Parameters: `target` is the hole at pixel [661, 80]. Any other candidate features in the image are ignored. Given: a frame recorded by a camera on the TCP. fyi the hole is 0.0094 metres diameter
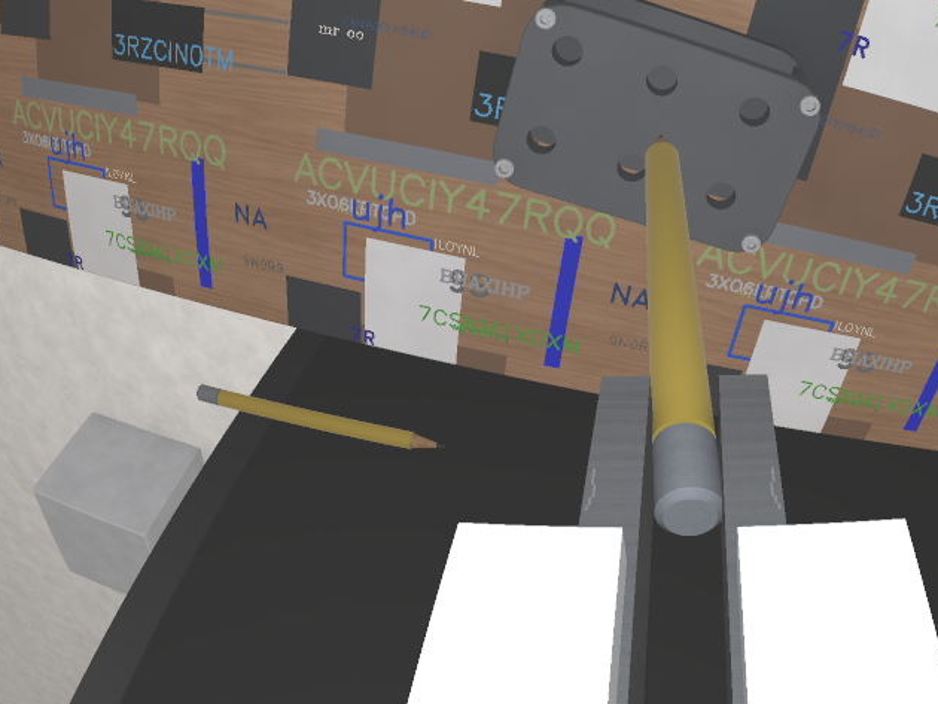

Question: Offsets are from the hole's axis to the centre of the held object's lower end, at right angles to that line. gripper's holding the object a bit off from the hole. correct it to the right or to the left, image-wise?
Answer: to the left
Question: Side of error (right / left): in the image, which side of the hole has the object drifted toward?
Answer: Right
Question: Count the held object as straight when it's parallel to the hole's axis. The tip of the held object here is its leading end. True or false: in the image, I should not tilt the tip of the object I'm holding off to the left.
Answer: True
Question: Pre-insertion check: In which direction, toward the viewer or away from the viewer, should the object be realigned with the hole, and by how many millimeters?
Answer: Toward the viewer, 11 mm
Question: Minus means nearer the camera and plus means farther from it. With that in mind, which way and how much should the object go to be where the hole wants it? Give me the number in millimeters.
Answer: -11 mm
